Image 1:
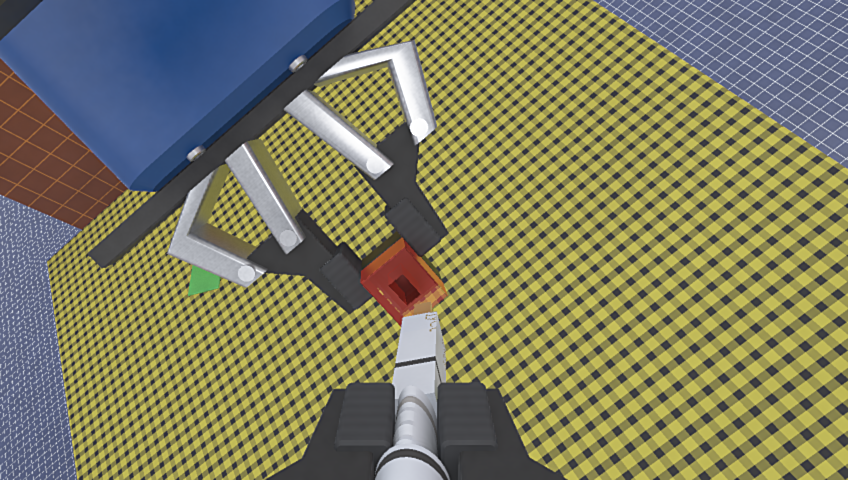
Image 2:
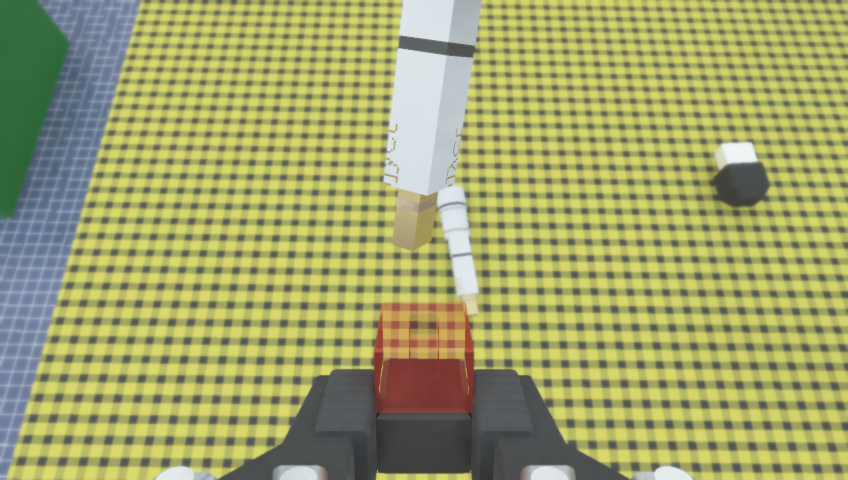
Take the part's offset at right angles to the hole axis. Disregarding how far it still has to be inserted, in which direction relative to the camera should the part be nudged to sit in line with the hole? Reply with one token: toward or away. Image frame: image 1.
toward
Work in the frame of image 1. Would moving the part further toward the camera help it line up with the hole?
Yes
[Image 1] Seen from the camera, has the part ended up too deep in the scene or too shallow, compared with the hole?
Too deep
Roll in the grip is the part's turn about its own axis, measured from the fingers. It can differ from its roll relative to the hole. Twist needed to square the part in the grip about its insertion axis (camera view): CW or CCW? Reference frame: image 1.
CW
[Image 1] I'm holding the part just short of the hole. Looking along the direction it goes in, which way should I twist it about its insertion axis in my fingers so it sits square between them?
Clockwise
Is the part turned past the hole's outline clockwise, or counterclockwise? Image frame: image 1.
clockwise
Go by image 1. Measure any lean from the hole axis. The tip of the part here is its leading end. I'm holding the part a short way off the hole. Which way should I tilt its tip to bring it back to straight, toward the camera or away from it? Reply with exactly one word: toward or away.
away
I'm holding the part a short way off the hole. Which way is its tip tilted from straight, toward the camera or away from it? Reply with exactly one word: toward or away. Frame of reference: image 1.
toward
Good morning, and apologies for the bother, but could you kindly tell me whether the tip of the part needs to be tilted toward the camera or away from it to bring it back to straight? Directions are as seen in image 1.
Away
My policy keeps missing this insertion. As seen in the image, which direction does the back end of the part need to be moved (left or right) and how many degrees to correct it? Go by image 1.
Right, 8 degrees
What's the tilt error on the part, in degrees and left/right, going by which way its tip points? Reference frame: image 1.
8° right
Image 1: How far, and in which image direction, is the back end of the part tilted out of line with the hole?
8° to the left
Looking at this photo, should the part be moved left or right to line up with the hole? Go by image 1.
It should be moved left.
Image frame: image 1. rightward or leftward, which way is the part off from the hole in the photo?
rightward
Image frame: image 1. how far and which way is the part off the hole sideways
4 mm right
